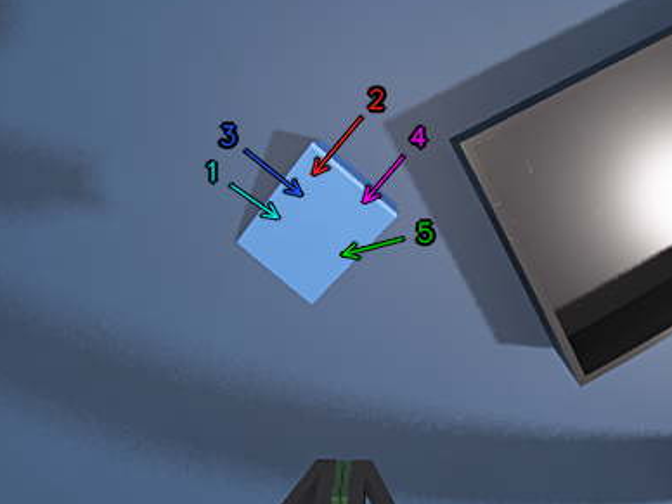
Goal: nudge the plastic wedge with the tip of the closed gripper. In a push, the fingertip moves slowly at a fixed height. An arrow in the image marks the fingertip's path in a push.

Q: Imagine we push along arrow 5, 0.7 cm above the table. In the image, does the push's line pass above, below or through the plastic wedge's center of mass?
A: Below it

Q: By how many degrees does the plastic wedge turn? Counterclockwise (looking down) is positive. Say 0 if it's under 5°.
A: -21
